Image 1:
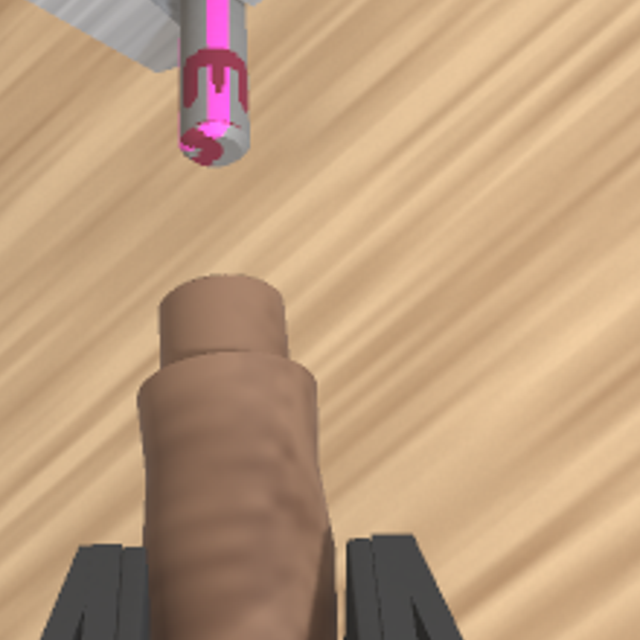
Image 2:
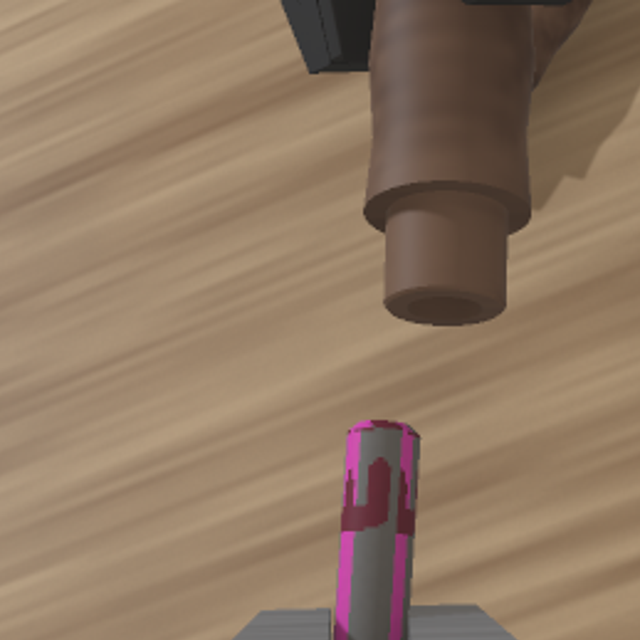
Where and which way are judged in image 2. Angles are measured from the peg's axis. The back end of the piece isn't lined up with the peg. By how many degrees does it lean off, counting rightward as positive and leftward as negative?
-2°
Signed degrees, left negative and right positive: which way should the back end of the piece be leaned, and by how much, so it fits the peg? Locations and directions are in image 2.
+2°
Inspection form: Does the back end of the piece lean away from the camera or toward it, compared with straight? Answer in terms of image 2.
The back end leans 2° away from the camera.
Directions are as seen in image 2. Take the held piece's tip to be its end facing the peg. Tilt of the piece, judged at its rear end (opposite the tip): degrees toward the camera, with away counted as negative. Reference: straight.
-2°
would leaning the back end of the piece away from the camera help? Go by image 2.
no
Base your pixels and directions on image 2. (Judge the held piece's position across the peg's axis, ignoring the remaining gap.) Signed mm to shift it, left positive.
4.5 mm
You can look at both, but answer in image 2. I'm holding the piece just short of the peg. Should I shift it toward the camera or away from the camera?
I should shift it toward the camera.
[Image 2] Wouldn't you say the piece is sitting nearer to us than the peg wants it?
No
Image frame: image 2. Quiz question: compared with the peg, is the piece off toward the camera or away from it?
Away from it
